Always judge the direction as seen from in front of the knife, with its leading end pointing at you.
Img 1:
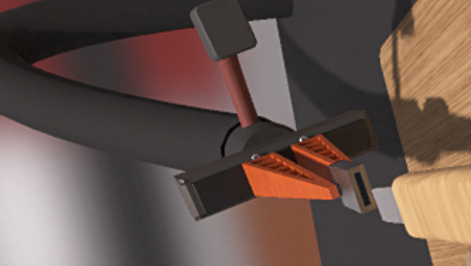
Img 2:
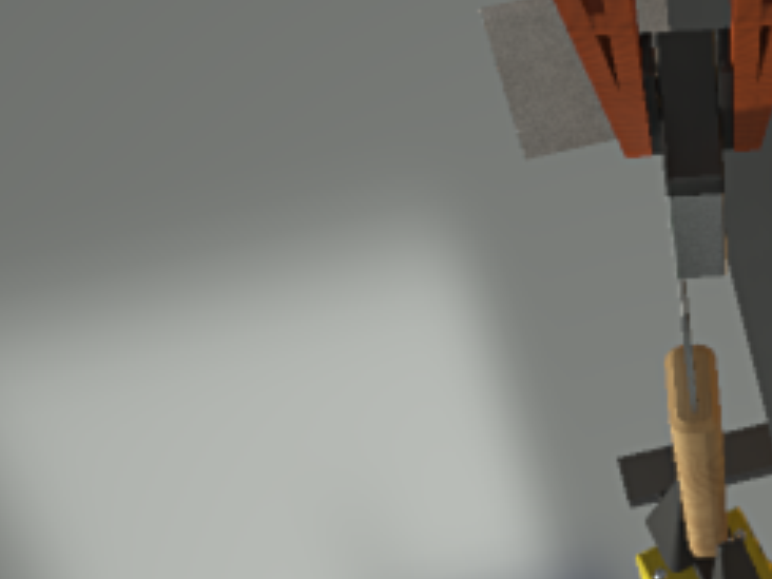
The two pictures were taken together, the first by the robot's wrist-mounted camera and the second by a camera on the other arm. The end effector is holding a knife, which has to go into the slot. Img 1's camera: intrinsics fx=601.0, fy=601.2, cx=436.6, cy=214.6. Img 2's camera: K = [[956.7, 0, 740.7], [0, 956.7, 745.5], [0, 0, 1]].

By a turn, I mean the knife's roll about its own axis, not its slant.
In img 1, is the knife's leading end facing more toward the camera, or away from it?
Away

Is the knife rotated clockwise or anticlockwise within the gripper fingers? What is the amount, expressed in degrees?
Clockwise, 22°
